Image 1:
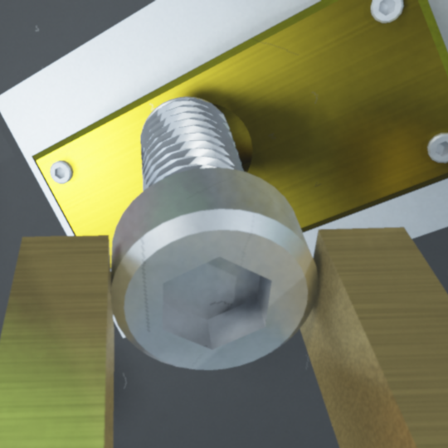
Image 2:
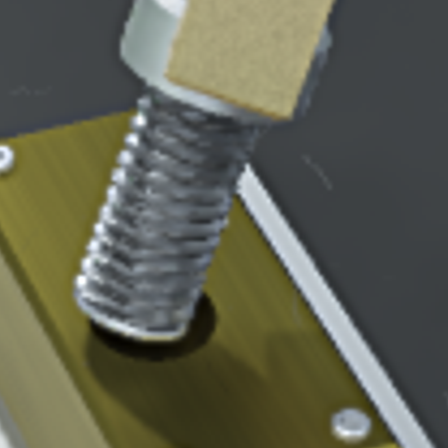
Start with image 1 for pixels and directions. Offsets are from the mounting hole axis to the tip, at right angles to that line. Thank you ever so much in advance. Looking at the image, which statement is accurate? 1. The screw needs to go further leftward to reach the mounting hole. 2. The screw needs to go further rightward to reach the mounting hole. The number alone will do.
2
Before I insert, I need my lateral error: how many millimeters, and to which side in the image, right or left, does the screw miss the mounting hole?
3.1 mm, left
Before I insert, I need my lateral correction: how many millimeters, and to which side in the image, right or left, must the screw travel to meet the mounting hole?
3.1 mm, right
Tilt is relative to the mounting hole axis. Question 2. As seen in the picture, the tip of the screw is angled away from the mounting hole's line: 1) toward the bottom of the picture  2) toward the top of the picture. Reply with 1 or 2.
2
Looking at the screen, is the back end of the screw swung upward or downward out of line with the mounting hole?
downward
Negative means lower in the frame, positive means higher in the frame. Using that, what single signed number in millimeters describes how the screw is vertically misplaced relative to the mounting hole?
+2.8 mm
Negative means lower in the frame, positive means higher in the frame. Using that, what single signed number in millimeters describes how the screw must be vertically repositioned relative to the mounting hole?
-2.8 mm
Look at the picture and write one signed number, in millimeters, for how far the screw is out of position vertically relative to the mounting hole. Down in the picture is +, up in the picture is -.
-2.8 mm
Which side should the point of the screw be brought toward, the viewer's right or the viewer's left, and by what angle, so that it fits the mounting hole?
The viewer's right, 19°
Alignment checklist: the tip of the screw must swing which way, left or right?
right
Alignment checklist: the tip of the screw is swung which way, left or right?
left
